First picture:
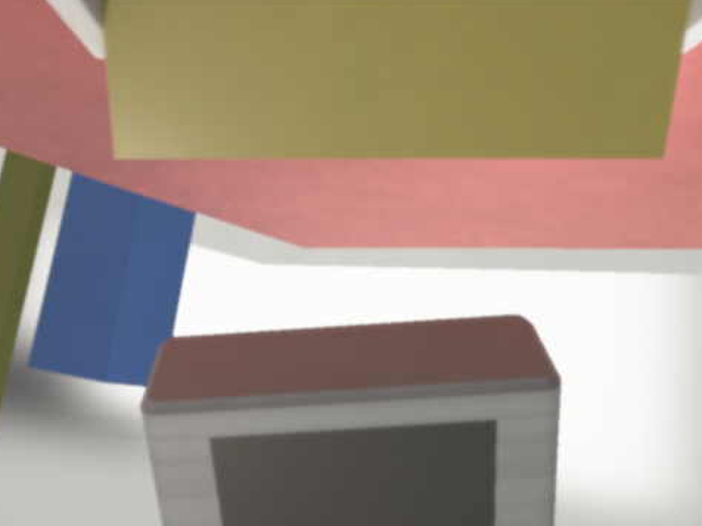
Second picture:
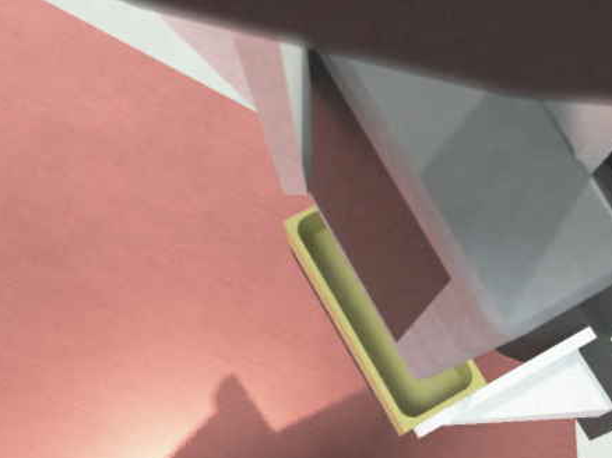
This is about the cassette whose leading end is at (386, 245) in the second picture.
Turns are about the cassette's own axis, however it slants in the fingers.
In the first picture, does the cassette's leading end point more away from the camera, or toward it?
toward
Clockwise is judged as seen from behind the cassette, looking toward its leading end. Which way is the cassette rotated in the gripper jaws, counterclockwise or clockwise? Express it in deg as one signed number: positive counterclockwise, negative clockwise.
29
